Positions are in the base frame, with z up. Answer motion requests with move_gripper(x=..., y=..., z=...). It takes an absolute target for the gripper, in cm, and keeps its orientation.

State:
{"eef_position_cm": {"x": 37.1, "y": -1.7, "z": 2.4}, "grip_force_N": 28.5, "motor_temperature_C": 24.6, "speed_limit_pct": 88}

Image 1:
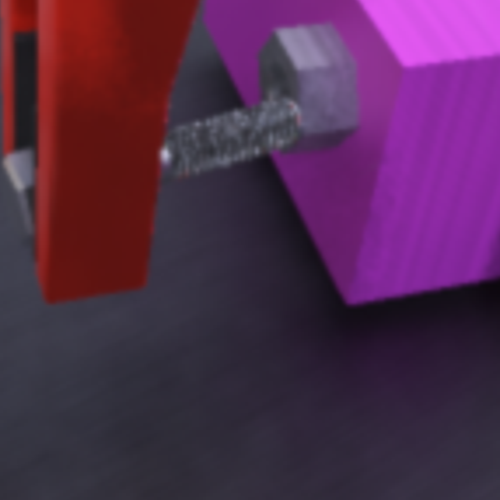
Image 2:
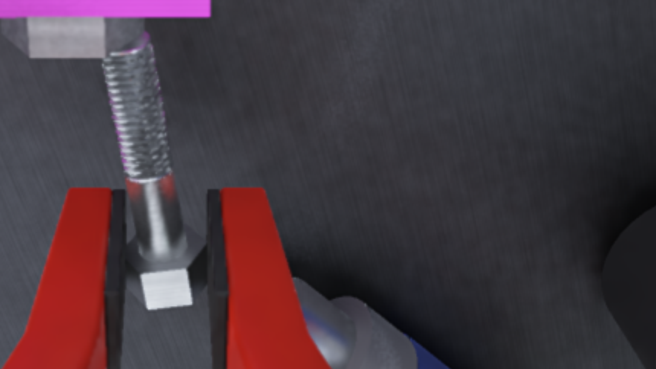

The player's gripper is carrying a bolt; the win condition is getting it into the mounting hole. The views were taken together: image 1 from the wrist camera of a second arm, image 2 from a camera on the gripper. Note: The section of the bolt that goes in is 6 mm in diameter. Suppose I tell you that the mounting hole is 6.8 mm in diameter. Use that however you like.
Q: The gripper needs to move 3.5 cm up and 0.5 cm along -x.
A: move_gripper(x=36.6, y=-1.7, z=5.9)
